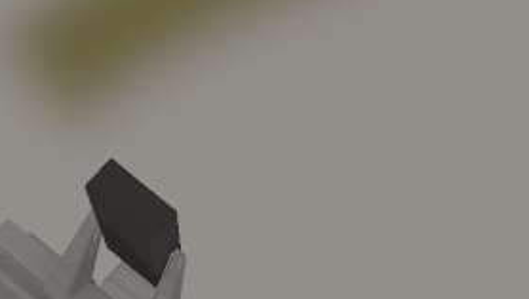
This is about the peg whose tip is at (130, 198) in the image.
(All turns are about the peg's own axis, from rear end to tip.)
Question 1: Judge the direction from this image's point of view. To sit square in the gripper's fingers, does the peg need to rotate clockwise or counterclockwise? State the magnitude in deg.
counterclockwise, 3°
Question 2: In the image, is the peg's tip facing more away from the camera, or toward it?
toward
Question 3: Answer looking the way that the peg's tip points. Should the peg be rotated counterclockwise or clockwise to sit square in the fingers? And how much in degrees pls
clockwise, 3°
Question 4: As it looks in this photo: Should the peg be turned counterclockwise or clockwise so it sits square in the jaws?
counterclockwise
